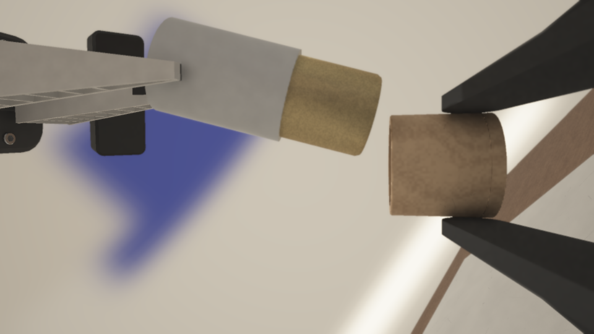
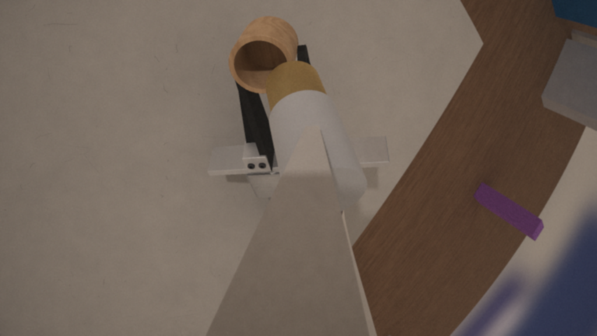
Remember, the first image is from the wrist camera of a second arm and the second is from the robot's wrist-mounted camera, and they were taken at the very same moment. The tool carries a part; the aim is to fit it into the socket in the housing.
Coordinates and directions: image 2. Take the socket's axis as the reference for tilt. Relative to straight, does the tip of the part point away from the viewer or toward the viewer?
toward

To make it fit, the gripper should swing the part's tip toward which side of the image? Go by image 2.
Right

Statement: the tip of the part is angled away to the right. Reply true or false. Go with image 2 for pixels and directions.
false

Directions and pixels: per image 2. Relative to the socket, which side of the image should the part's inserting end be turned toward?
Right

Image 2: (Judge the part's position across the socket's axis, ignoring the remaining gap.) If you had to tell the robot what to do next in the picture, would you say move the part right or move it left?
I'd say move it left.

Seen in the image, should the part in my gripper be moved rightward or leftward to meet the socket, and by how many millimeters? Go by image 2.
Leftward, 16.6 mm

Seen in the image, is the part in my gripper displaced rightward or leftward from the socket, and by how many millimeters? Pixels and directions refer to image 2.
Rightward, 16.6 mm
